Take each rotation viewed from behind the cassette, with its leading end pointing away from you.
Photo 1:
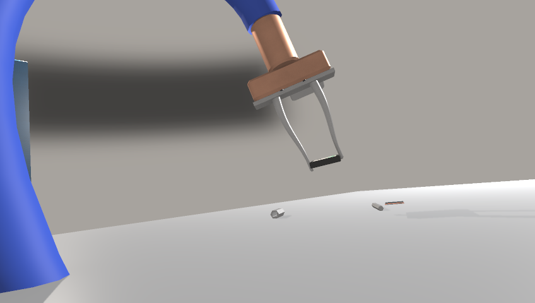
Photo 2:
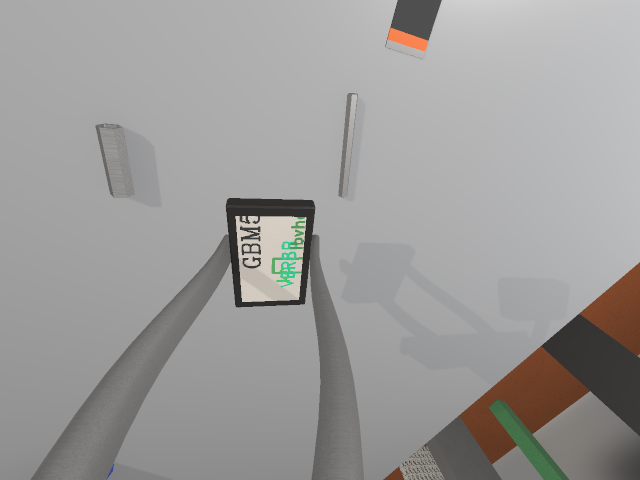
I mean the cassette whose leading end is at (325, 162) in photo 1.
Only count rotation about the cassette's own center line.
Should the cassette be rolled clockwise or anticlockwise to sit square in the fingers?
clockwise

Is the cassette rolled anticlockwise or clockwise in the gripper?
anticlockwise

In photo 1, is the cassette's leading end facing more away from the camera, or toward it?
toward
